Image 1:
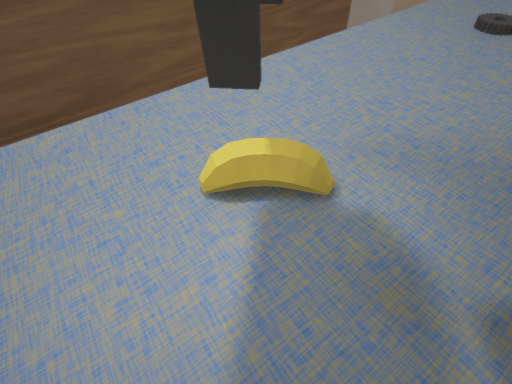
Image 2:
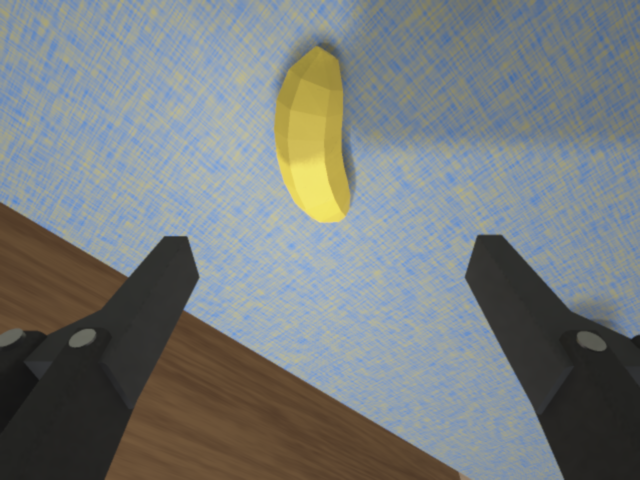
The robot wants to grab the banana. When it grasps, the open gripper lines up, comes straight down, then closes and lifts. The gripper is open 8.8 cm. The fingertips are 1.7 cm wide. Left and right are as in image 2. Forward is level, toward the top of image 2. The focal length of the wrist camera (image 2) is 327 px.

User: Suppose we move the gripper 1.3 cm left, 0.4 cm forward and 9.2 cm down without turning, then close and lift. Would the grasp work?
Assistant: Yes

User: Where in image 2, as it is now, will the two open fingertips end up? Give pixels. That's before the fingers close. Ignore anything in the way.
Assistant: (226, 150) and (387, 148)
